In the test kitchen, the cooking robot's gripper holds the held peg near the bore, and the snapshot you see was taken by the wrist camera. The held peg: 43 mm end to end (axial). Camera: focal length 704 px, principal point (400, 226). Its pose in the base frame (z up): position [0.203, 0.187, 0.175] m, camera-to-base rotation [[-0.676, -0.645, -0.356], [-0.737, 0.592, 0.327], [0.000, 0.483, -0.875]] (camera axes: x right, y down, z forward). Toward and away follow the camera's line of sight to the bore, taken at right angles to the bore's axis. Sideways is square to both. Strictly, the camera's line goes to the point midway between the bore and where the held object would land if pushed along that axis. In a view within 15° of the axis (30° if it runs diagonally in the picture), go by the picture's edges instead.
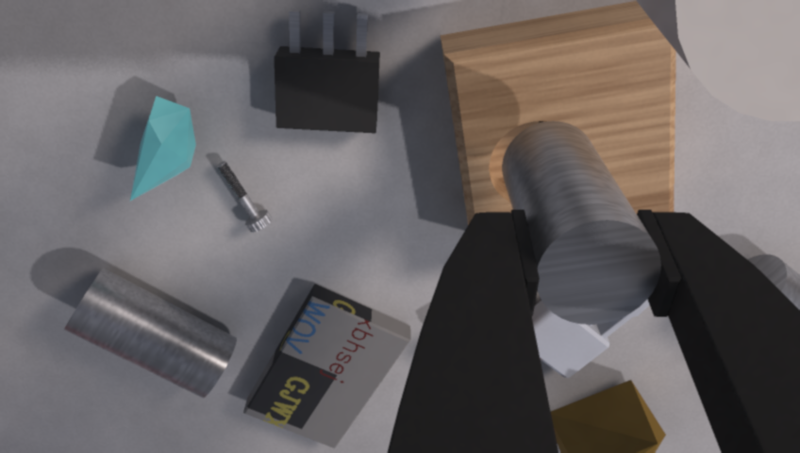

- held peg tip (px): (548, 165)
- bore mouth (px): (536, 165)
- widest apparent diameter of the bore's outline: 96 px
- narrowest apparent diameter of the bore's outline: 84 px
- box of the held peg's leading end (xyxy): [502, 121, 594, 206]
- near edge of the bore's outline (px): (519, 125)
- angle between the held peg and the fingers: 11°
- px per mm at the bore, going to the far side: 3.7
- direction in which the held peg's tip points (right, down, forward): [0.00, -0.48, 0.88]
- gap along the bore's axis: 17.0 mm
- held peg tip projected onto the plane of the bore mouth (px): (535, 135)
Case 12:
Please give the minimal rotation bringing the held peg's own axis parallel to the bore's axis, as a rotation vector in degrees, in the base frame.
[0, 0, 0]
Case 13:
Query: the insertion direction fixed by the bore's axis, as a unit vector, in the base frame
[0.00, 0.00, -1.00]
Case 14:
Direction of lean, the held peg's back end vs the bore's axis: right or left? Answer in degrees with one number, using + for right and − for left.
0
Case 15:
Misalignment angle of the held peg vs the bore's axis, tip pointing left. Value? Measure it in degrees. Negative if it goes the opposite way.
0
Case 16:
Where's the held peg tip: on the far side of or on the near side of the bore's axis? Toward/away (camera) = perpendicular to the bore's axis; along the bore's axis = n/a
near side
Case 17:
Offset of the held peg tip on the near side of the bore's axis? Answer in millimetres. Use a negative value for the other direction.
7.4
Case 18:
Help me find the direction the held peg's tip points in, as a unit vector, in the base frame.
[0.00, 0.00, -1.00]
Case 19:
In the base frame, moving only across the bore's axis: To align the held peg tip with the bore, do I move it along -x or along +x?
-x
